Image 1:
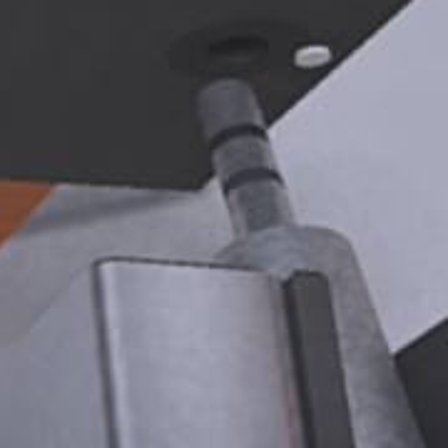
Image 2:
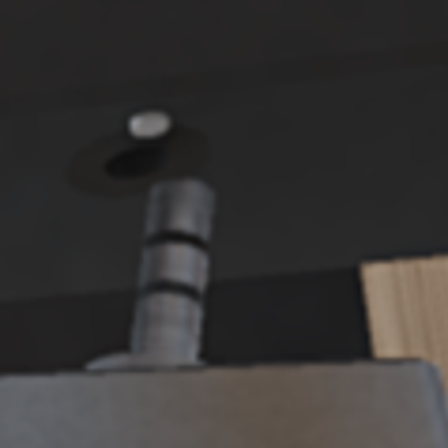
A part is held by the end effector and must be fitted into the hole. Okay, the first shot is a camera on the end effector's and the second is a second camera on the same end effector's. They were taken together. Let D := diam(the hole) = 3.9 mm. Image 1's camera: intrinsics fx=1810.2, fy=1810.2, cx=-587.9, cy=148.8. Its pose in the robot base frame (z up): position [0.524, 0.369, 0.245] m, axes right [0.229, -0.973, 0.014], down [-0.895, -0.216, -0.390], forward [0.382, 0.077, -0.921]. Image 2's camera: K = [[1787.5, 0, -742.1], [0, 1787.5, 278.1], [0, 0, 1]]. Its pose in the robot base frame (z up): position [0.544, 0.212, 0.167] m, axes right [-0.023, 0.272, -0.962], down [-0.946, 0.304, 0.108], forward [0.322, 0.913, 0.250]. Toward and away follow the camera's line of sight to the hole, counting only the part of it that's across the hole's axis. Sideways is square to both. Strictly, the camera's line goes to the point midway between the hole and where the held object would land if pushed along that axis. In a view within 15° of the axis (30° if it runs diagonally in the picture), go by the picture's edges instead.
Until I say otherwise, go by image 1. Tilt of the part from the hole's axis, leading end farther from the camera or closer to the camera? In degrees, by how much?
Farther, 15°
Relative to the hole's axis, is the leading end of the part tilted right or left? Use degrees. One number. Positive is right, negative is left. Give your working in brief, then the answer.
Leading end at (221, 91)
10 mm back along its center line: (261, 214)
If it were straight, that would be at (240, 236)
The difference has a component of 23.6 px right
At about 17.74 px/mm, that's 23.6 / 17.74 = 1.3 mm
Its back end leans asin(1.3 / 10) = 7° that way, so its leading end points left
Answer: -7
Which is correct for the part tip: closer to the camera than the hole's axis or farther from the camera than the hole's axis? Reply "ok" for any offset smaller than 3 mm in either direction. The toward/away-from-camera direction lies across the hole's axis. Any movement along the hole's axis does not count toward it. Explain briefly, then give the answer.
Image 1: leading end at (221, 91), hole at (237, 49)
Image 2: leading end at (183, 186), hole at (137, 162)
Let g be the gap along the axis, d the offset away from image 1's camera, and s the offset to the right in image 1
s ≈ -1.2 mm
In image 1 it looks 2.6 mm out along the axis: 0.91 g + 0.43 d = 2.6
In image 2 it looks 2.2 mm across the axis (right is positive): 0.98 d - 0.21 s = 2.2
Solving: g = 1.9 mm, d = 2.0 mm
Answer: ok
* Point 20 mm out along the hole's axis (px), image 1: (277, 349)
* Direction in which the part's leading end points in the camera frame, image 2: [0.30, -0.87, 0.39]
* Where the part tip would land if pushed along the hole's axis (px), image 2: (176, 159)
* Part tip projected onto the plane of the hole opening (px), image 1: (218, 64)
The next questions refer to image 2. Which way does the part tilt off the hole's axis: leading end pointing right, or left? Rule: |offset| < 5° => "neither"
Right
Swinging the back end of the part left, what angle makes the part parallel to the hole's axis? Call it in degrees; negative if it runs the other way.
-16
